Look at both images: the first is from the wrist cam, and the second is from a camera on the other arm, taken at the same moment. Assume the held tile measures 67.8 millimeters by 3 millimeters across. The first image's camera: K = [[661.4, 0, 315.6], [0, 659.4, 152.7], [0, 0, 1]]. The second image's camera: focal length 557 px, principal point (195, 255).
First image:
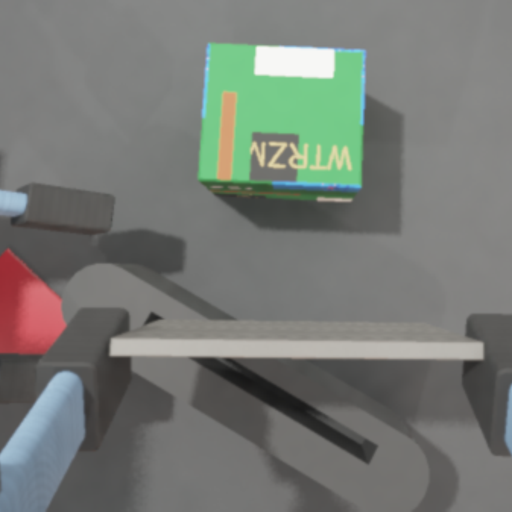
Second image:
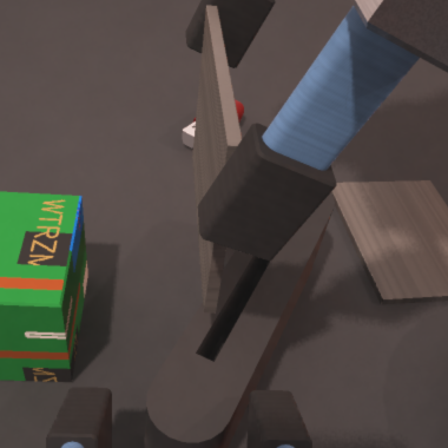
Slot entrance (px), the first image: (258, 386)
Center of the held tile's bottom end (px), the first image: (293, 327)
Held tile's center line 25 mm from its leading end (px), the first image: (296, 336)
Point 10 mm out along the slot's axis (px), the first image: (255, 393)
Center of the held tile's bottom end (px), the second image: (202, 224)
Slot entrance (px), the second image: (254, 270)
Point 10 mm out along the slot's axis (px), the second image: (260, 247)
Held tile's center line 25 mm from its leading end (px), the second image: (210, 154)
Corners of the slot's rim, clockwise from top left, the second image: (285, 201), (300, 207), (214, 362), (195, 353)
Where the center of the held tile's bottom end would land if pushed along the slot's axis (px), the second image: (199, 247)
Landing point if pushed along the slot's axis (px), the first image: (294, 324)

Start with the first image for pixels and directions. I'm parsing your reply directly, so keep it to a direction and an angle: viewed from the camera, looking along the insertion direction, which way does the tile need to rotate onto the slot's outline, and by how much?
clockwise 28.7°

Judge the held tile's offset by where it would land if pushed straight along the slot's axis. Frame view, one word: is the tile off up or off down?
up

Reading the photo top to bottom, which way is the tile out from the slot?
Toward the top

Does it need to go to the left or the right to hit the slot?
left

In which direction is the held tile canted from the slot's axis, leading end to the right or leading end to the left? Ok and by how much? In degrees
1.8 degrees left

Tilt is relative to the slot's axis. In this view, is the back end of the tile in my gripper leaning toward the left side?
No
